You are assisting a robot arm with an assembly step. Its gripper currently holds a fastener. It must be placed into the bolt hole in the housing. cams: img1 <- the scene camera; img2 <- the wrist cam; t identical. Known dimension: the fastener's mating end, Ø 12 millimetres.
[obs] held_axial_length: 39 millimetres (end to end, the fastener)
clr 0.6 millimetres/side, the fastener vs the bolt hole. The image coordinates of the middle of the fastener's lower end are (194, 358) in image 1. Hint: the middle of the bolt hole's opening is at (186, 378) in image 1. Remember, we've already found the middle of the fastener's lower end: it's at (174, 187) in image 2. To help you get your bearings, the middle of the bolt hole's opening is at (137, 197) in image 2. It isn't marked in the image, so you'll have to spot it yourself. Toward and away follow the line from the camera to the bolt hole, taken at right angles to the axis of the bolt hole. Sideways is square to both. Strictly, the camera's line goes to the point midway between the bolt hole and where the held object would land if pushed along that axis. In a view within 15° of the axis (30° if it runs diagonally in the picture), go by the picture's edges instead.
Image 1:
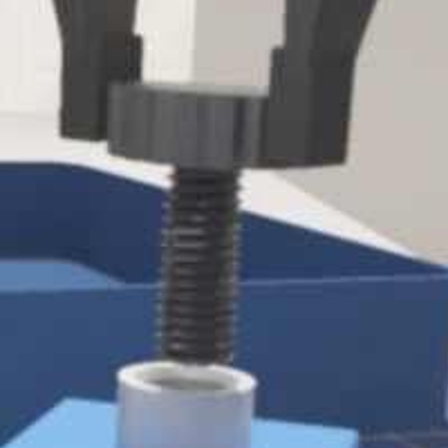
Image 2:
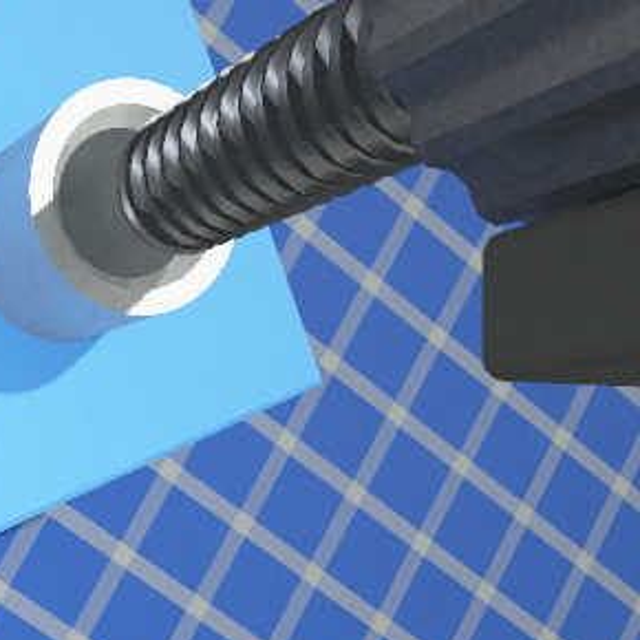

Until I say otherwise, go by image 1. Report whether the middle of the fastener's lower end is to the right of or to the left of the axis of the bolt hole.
Right
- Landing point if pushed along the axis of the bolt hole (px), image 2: (151, 199)
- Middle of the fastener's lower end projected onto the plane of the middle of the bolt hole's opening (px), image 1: (193, 376)
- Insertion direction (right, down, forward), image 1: [-0.06, 0.95, 0.31]
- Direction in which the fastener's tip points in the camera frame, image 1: [-0.06, 0.95, 0.31]
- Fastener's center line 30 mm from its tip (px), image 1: (206, 154)
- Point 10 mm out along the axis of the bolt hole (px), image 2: (226, 148)

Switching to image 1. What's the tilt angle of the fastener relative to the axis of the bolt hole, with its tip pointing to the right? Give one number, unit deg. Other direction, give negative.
0
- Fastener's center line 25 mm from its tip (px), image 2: (492, 21)
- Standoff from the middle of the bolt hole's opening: 3 mm

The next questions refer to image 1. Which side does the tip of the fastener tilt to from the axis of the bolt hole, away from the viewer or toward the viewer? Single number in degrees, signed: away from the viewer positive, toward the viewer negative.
0
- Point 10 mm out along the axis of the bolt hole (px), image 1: (190, 312)

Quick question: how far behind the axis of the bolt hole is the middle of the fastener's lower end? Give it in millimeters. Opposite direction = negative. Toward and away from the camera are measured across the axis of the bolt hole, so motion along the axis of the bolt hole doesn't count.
1

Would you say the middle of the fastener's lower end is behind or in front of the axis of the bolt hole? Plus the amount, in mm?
Behind, 1 mm

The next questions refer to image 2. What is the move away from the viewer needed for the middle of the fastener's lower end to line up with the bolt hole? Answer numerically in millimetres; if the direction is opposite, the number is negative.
-1

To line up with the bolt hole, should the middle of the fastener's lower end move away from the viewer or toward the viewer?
Toward
